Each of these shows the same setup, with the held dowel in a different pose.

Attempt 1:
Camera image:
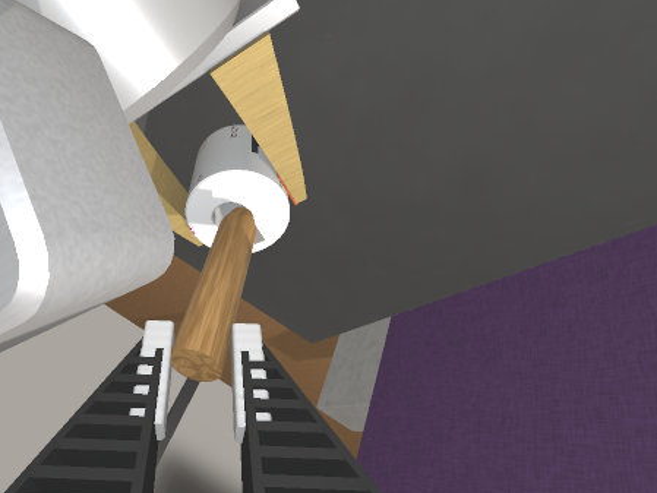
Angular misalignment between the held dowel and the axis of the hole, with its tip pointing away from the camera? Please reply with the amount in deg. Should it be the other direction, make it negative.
0

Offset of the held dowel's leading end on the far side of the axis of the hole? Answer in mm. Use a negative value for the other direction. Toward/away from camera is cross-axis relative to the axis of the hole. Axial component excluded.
-2.0

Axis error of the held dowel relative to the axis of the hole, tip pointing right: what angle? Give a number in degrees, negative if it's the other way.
10

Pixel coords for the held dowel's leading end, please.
[241, 216]

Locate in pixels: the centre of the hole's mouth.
[231, 218]

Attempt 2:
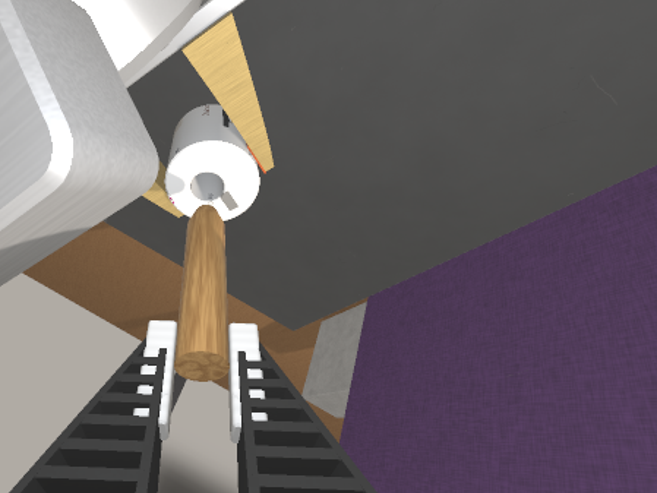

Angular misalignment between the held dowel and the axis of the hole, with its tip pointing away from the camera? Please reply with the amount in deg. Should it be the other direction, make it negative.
0

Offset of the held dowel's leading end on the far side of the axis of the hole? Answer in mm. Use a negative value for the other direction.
0.0

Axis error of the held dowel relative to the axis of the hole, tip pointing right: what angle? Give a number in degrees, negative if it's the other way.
0

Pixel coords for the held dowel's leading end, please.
[206, 214]

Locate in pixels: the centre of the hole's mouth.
[207, 187]

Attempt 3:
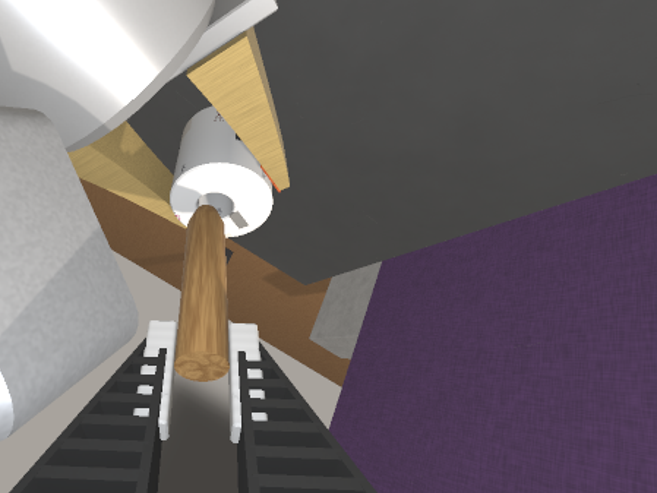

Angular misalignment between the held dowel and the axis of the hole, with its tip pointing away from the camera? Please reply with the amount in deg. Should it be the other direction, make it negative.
10

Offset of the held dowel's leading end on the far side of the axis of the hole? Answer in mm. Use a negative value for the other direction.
-0.1

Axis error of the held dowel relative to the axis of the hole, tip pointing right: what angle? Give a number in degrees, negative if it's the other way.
-3

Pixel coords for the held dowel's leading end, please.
[206, 214]

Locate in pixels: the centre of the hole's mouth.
[215, 207]

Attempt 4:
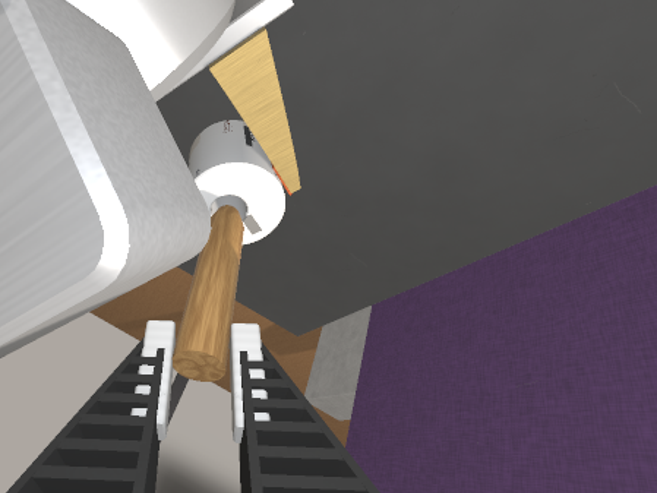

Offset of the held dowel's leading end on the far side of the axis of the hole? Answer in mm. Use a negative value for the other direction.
-2.2

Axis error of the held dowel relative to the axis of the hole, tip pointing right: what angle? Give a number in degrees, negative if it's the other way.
8

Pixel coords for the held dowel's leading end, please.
[227, 214]

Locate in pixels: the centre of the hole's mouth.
[229, 211]

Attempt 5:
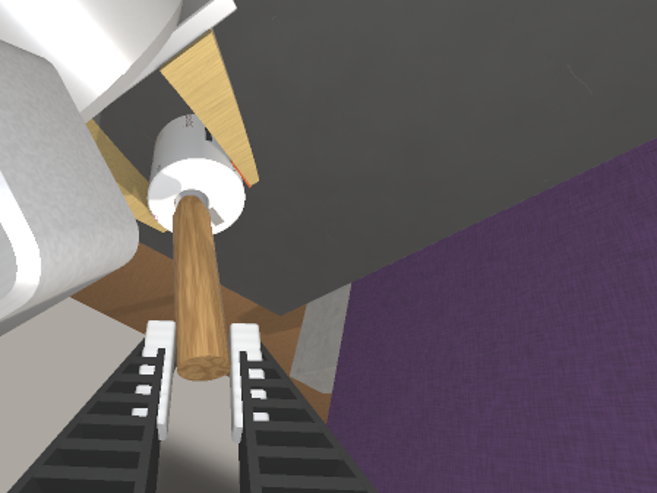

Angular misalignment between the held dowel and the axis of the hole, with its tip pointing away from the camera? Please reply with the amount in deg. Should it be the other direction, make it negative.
-3

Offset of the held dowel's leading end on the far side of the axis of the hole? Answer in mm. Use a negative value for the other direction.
-8.1

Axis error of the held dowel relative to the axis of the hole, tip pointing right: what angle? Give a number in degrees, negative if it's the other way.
-3

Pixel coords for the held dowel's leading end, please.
[190, 204]

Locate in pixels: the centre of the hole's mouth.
[191, 204]

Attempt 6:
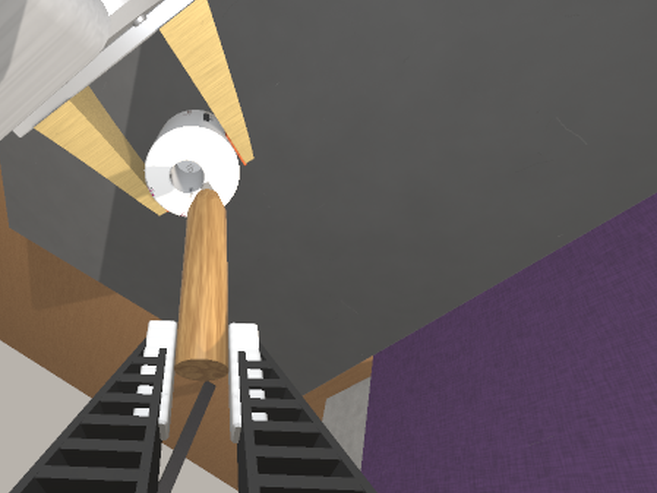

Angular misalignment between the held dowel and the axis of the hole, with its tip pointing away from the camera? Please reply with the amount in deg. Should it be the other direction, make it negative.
-20

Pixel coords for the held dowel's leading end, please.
[207, 198]

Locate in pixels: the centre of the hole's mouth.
[186, 177]

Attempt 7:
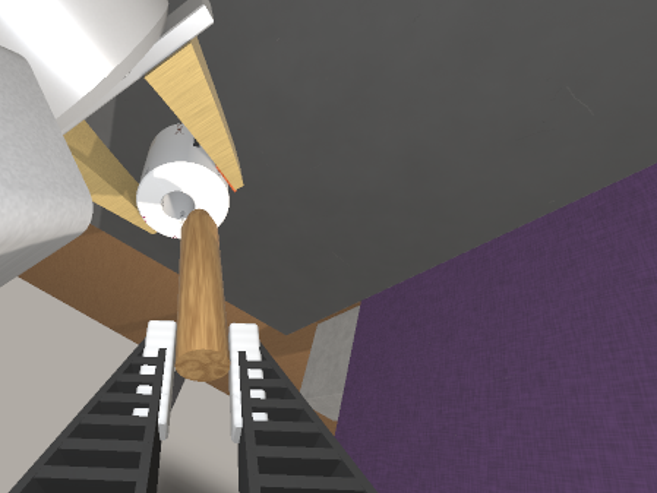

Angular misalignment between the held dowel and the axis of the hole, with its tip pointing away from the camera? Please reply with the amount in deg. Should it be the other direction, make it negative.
2

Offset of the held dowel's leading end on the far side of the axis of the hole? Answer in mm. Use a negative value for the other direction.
-6.3

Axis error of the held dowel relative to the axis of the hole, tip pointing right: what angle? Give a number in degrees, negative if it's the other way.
-2

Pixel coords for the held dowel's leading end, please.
[199, 218]

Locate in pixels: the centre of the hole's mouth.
[177, 206]

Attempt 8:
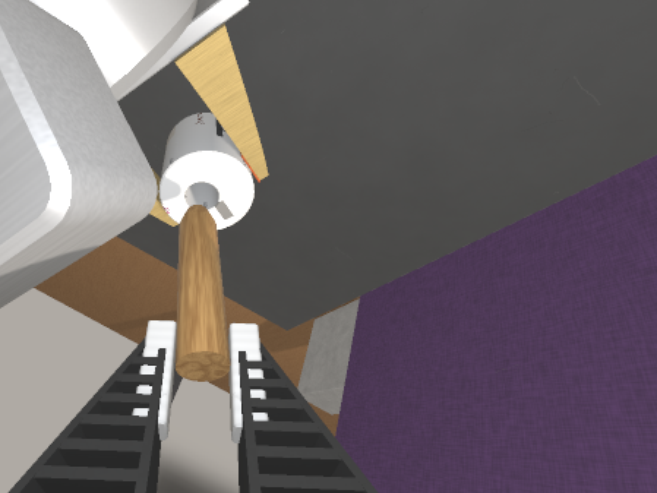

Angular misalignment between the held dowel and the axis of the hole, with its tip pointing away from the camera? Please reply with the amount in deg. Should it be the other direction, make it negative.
0

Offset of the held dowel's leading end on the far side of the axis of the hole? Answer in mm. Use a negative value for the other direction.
-2.8

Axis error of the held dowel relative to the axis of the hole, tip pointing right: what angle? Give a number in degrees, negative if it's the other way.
-2

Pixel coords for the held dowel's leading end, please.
[197, 213]

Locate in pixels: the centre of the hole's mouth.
[201, 197]
